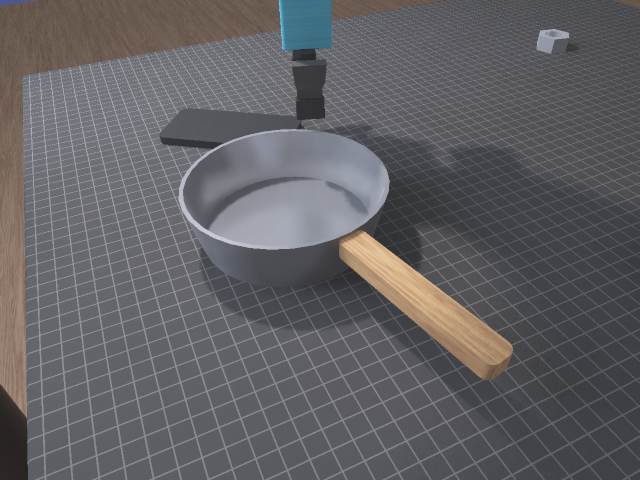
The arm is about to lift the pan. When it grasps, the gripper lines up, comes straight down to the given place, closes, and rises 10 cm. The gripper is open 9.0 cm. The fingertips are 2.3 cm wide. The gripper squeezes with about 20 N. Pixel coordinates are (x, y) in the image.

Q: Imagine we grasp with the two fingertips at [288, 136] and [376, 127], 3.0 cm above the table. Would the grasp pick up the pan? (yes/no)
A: no
